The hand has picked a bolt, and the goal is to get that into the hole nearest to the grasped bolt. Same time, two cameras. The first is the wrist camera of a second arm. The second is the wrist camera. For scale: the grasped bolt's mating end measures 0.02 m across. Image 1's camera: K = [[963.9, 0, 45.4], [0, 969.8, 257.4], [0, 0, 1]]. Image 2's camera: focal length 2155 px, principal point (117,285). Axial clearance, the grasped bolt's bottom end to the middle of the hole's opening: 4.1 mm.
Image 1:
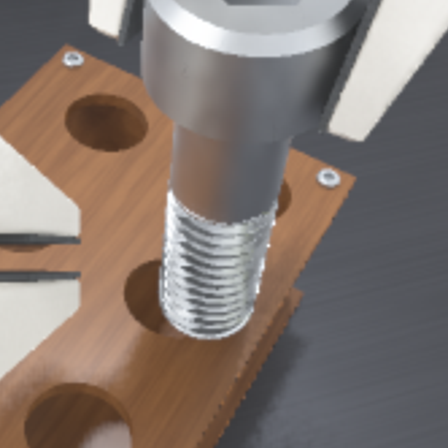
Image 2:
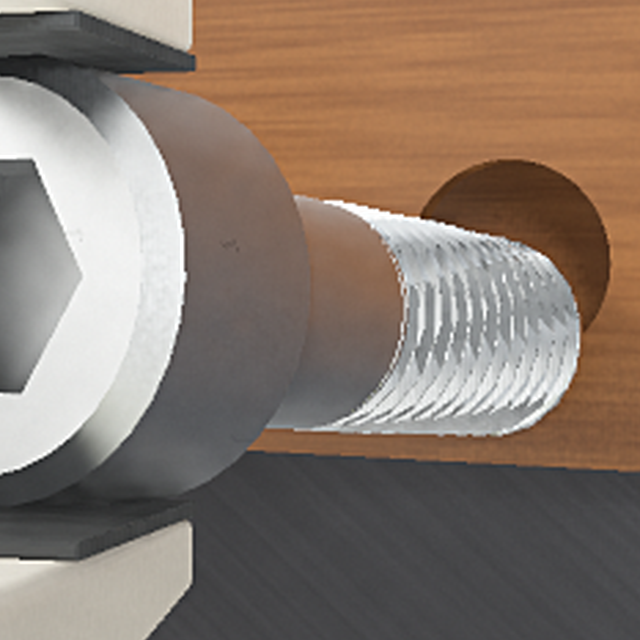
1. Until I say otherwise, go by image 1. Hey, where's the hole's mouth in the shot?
(172,296)

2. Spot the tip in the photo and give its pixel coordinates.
(205,301)

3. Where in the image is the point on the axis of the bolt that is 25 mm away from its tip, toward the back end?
(217,228)

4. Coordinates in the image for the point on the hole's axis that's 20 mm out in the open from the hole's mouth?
(189,235)

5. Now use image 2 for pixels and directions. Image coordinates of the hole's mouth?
(507,263)

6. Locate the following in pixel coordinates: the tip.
(492,336)

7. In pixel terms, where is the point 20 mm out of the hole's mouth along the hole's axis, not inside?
(443,261)

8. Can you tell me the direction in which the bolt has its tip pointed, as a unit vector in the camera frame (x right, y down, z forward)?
[0.56, 0.07, 0.83]

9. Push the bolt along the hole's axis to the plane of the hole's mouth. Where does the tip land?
(504,335)

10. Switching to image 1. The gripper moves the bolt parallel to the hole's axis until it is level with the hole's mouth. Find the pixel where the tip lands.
(201,313)

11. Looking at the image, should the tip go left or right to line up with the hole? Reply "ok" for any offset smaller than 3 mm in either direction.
Left

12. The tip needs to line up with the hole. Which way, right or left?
Left

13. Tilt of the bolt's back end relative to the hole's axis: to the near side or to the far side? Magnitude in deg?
6 degrees to the near side

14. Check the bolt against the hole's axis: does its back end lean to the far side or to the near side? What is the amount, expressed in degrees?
6 degrees to the near side

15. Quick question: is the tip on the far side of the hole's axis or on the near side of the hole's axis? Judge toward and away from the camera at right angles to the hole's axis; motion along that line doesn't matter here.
Near side

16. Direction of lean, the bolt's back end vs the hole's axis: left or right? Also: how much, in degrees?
5 degrees left

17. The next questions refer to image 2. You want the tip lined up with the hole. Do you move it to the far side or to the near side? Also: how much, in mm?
0.4 mm to the near side
